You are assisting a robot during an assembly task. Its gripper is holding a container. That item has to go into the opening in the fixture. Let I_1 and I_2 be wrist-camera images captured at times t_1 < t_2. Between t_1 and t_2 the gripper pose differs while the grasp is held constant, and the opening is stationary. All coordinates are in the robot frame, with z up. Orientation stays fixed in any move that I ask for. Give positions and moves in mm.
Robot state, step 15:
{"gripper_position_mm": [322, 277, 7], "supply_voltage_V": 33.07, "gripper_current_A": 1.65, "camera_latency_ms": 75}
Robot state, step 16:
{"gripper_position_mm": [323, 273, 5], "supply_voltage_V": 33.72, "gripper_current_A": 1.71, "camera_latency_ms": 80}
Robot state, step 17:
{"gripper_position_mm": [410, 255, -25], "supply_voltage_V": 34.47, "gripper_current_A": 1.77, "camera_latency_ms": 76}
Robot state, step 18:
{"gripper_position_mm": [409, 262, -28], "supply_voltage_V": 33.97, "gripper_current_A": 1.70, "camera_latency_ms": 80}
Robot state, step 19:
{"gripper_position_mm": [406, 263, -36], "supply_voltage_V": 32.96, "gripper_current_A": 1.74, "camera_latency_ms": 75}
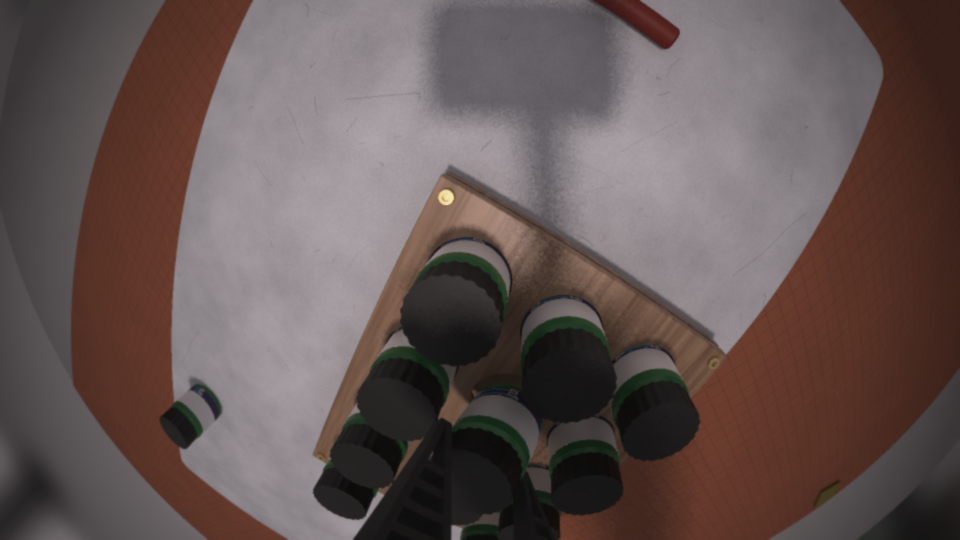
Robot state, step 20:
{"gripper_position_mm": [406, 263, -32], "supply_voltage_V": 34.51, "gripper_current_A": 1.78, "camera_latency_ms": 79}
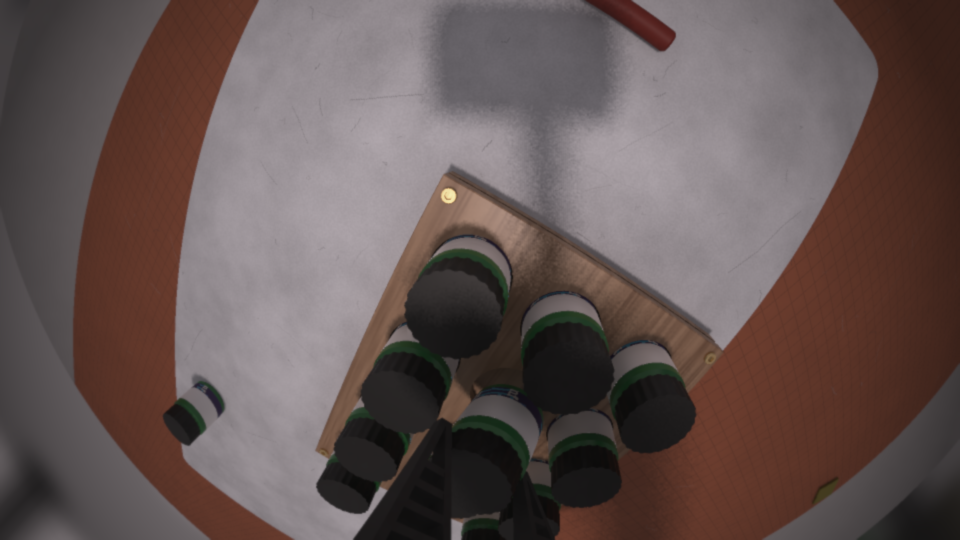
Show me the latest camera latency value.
79 ms
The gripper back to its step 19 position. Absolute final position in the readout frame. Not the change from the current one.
[406, 263, -36]
